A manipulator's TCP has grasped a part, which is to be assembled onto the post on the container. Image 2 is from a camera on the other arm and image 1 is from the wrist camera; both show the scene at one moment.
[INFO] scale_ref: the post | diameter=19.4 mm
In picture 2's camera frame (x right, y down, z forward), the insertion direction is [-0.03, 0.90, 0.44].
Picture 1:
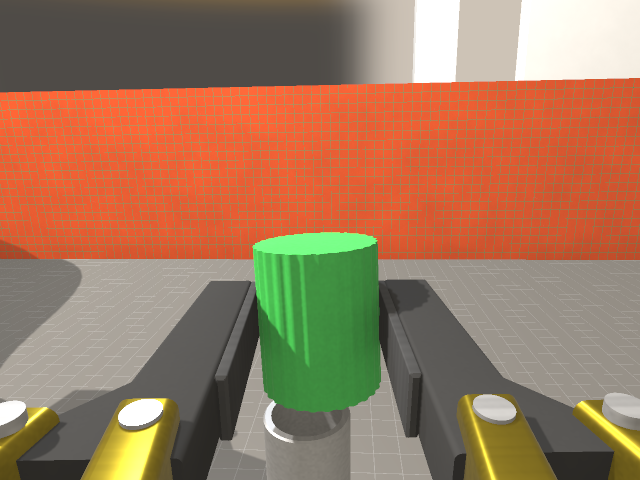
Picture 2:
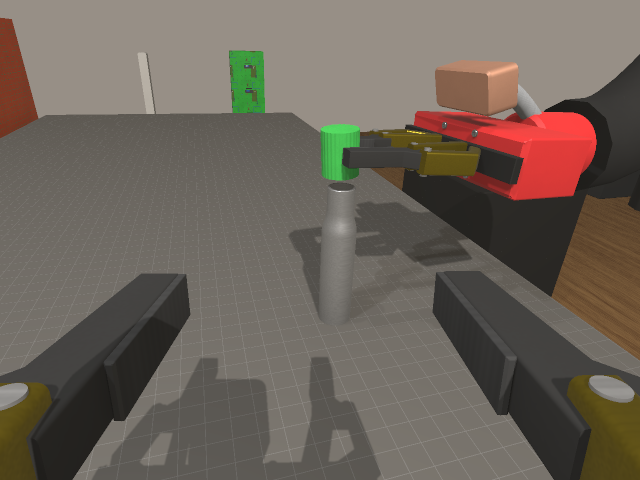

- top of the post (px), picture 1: (307, 412)
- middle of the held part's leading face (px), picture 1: (322, 379)
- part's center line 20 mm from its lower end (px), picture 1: (317, 291)
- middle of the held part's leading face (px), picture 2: (340, 173)
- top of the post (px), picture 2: (341, 186)
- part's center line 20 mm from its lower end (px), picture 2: (340, 144)
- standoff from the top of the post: 8 mm
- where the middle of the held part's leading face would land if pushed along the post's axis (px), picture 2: (339, 185)
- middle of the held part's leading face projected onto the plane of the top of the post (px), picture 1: (322, 411)

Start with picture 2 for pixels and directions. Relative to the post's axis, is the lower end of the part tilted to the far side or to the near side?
far side

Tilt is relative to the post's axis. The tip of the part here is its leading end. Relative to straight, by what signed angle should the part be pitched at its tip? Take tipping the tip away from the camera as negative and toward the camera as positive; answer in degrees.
+3°

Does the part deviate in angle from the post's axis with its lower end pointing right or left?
right

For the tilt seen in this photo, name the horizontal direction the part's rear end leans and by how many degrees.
Left, 3°

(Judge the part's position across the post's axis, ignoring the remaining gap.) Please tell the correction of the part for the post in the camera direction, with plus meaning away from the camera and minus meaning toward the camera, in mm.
-3 mm

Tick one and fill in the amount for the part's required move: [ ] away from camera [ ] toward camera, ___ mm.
Toward camera, 3 mm
